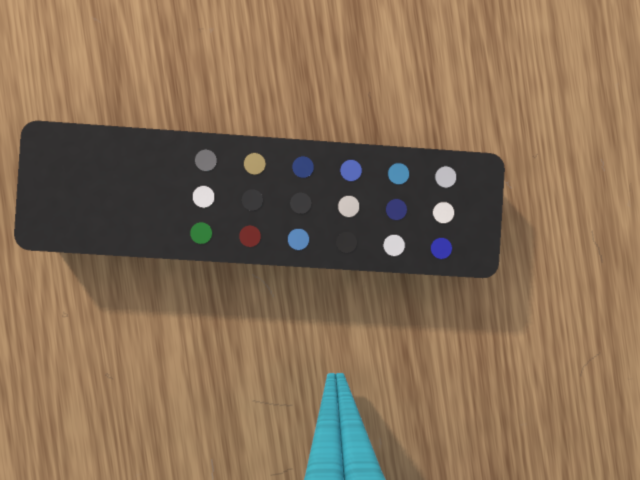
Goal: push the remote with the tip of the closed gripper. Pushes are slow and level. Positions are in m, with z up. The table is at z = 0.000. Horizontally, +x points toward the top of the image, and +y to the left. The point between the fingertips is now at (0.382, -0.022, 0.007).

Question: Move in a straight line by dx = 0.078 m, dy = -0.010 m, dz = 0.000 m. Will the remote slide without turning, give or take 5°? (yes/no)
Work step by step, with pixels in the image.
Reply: The push goes from (335, 380) to (362, 165).
In the image, it goes mostly up.
The center of mass is at (267, 203).
The push's line passes right of the center of mass.
Pushing up, right of the center of mass, turns it counterclockwise.
Answer: no

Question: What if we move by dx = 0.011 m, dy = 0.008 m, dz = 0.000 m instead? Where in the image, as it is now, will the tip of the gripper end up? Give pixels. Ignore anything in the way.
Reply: (312, 349)
